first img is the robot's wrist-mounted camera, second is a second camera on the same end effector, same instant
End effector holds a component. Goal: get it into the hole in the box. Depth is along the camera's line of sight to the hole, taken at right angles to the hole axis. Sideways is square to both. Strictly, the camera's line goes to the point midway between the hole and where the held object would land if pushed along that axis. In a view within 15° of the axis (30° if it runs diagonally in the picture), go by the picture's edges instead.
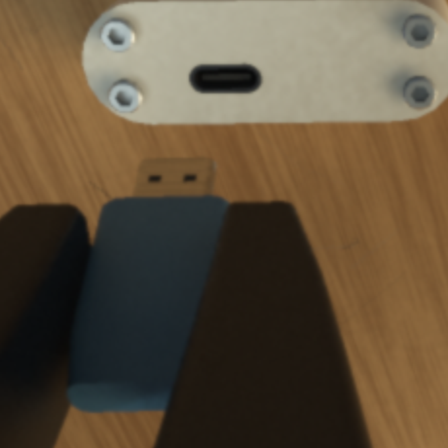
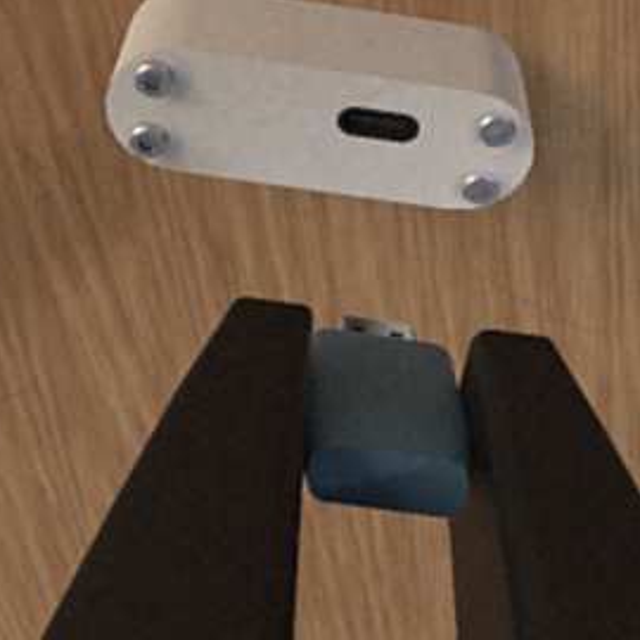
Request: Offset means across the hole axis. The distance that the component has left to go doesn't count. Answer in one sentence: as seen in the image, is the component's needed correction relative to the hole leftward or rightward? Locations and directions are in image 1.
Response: Its needed correction is rightward.
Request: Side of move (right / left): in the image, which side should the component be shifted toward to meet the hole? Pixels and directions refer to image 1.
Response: Right
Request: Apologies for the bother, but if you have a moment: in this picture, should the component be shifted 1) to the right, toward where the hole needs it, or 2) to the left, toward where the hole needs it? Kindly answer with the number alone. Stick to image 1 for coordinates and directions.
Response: 1
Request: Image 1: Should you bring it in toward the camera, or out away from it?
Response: Out away from it
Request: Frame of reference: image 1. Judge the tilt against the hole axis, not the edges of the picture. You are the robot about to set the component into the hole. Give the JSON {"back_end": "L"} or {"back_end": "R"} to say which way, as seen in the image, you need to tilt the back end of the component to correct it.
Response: {"back_end": "L"}
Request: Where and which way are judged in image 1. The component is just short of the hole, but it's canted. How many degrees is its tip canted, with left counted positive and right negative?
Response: +11°
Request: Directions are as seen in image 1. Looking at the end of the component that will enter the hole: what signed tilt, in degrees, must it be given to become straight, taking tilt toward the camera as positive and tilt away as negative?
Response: -19°
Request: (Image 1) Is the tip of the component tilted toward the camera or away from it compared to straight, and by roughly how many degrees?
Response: Toward the camera, 19°
